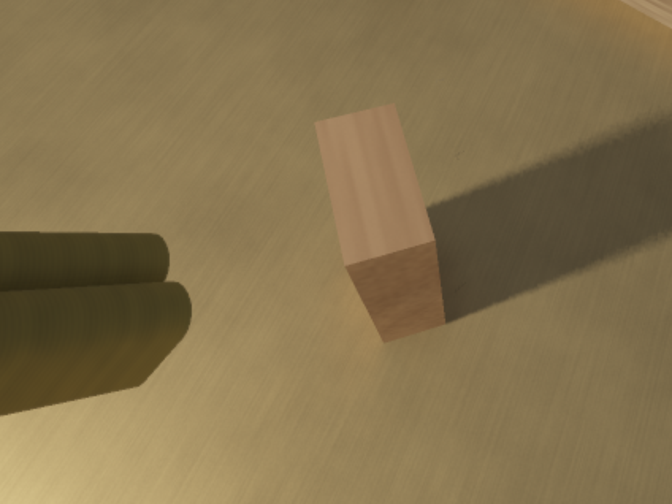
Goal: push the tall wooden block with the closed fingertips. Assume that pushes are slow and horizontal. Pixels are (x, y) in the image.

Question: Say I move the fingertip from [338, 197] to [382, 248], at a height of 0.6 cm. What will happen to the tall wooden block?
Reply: It slides along with almost no turn.
